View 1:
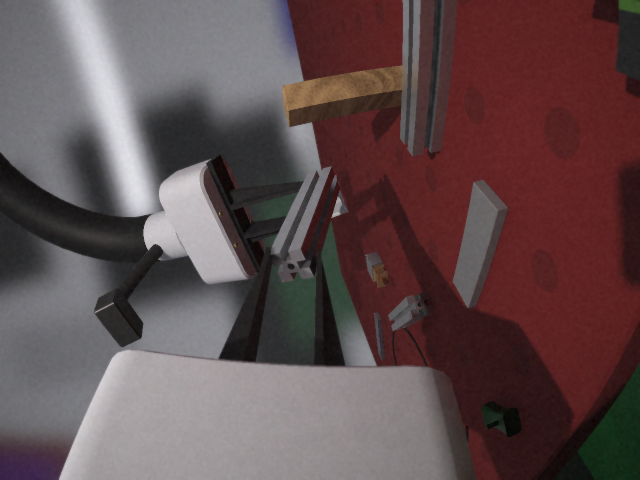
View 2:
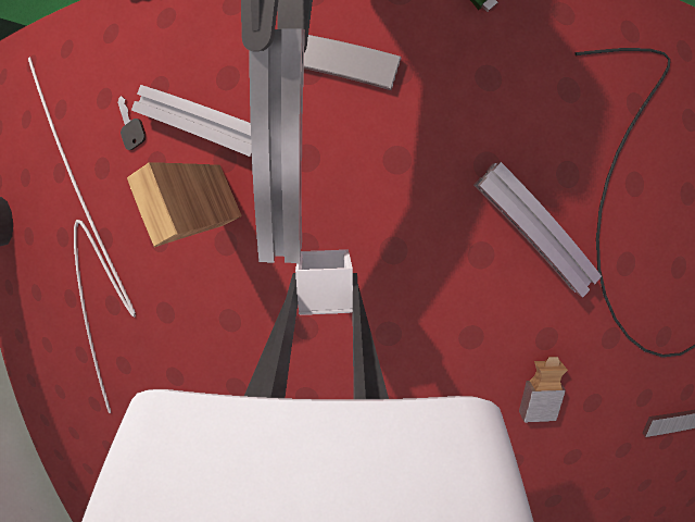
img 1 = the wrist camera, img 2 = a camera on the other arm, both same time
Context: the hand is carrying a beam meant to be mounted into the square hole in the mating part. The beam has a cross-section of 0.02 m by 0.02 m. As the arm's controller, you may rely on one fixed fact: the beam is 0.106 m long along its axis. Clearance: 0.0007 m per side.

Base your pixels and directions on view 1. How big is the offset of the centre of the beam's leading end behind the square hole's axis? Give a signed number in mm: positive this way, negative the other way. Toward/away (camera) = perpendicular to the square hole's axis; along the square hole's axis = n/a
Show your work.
View 1: tip at (324, 180), square hole at (328, 203)
View 2: tip at (281, 251), square hole at (323, 259)
Let g be the gap along the axis, d the offset away from view 1's camera, and s the offset to the right in view 1
s ≈ -2.3 mm
In view 1 it looks -18.7 mm out along the axis: 0.39 g + 0.92 d + 0.01 s = -18.7
In view 2 it looks 4.9 mm out along the axis: 0.93 g - 0.12 d + 0.34 s = 4.9
Solving: g = 3.3 mm, d = -21.7 mm
Final answer: -21.7
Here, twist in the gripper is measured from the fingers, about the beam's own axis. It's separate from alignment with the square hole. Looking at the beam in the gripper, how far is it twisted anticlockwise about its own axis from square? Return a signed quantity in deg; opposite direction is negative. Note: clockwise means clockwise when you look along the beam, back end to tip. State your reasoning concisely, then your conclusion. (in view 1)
Across its tip, its midline runs from (312, 183) to (336, 177)
Square in the fingers, that would run from (311, 178) to (336, 181)
So it's rolled about 23° anticlockwise
Final answer: 23
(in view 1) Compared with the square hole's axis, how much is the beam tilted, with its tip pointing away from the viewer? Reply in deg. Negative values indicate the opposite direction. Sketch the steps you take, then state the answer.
Tip at (324, 180)
50 mm back along its center line: (311, 213)
If it were straight, that would be at (324, 205)
The difference has a component of 8.2 px away from the viewer
At about 1.37 px/mm, that's 8.2 / 1.37 = 6.0 mm
Its back end leans asin(6.0 / 50) = 7° that way, so its tip points toward the viewer
Final answer: -7
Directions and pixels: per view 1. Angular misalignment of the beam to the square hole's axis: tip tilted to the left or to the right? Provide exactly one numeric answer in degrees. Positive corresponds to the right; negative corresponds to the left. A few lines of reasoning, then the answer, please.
Tip at (324, 180)
50 mm back along its center line: (311, 213)
If it were straight, that would be at (324, 205)
The difference has a component of 13.9 px to the left
At about 1.5 px/mm, that's 13.9 / 1.5 = 9.3 mm
Its back end leans asin(9.3 / 50) = 11° that way, so its tip points to the right
Final answer: 11
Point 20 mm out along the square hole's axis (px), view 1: (328, 213)
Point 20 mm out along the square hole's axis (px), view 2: (322, 220)
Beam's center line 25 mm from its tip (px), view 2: (279, 206)
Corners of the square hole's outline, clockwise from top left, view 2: (302, 252), (343, 251), (346, 266), (301, 268)
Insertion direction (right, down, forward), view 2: [0.01, 0.93, 0.37]
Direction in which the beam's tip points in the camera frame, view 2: [-0.05, 0.83, 0.55]
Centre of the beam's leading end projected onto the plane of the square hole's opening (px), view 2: (281, 257)
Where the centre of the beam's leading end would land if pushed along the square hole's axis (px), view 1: (324, 178)
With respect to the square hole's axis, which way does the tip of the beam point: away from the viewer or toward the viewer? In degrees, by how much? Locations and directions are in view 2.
13° away
